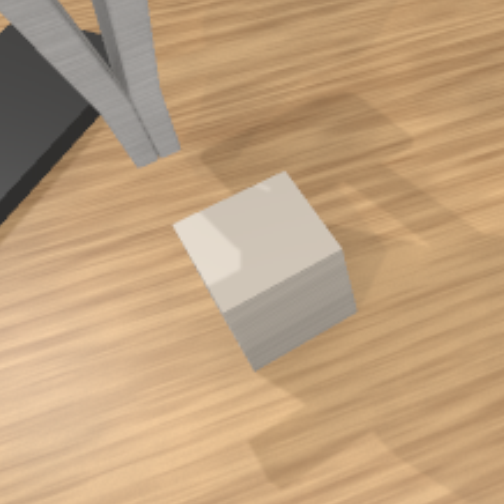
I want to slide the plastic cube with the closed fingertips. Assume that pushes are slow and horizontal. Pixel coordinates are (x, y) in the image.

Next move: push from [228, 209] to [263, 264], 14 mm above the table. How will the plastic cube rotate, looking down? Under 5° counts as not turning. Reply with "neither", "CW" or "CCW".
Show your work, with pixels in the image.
In the image, it goes mostly down.
The center of mass is at [269, 270]. Projected to the push's height, it's at [273, 279].
The push's line passes through the center of mass.
Pushing down, through the center of mass, slides it with almost no turn.
Answer: neither
